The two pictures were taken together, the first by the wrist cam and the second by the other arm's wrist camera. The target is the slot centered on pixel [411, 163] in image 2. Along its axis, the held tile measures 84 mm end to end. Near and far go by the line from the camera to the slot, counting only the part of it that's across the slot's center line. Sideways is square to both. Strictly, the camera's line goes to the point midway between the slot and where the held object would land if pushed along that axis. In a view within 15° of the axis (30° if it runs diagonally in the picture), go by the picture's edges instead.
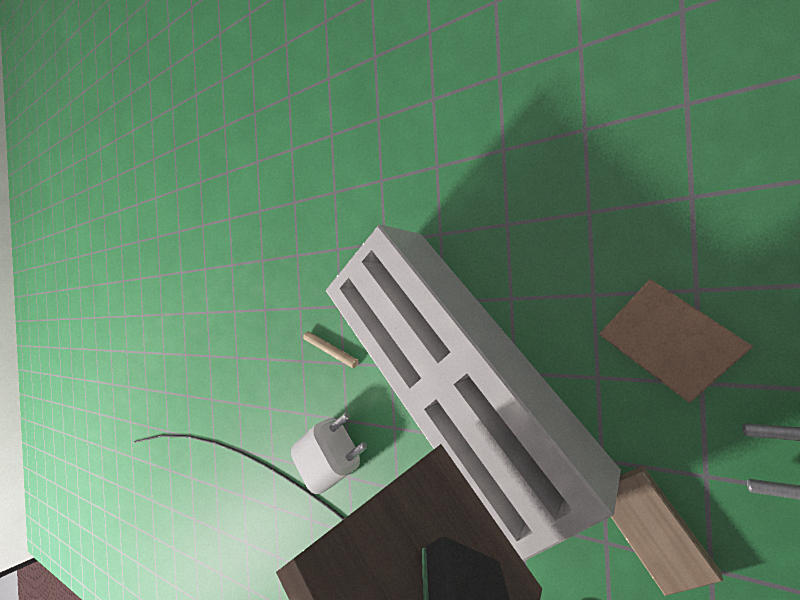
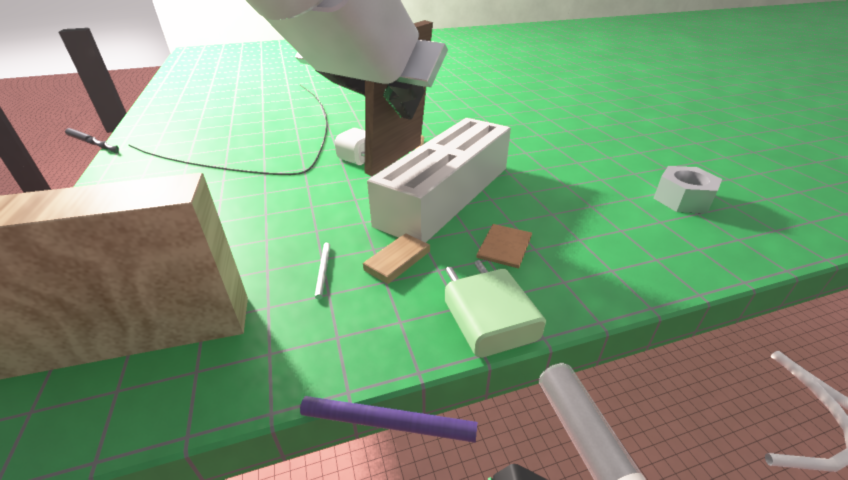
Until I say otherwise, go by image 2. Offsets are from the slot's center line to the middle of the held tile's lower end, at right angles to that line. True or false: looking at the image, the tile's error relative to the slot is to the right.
False
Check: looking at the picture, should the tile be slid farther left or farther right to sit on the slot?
Farther right
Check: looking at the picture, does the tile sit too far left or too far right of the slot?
Too far left
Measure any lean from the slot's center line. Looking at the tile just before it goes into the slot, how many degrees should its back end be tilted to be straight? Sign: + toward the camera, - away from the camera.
-4.9°
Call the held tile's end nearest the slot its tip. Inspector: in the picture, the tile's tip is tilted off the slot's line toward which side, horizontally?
Left
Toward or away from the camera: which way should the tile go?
Away from the camera
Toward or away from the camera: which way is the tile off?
Toward the camera
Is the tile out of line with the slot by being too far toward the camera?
Yes
